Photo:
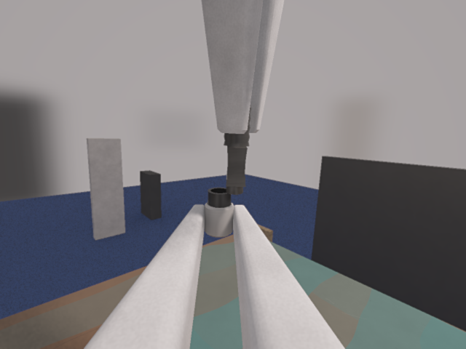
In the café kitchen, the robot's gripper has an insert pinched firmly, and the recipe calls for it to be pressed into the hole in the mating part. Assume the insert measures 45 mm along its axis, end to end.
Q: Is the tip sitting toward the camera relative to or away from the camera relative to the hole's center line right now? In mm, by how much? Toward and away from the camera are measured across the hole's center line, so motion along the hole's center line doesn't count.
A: toward, 3 mm

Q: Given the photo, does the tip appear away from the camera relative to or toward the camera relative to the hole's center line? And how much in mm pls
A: toward, 3 mm

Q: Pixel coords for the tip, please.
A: (234, 192)

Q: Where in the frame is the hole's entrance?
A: (219, 190)

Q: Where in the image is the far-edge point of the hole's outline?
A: (220, 188)

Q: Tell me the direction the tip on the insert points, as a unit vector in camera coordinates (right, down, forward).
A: [-0.04, 0.98, 0.22]

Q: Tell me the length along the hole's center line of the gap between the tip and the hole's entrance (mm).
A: 0 mm

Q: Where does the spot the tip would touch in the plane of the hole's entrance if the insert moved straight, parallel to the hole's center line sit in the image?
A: (234, 192)

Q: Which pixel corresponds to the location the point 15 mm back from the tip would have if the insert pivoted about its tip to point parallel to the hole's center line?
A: (235, 164)
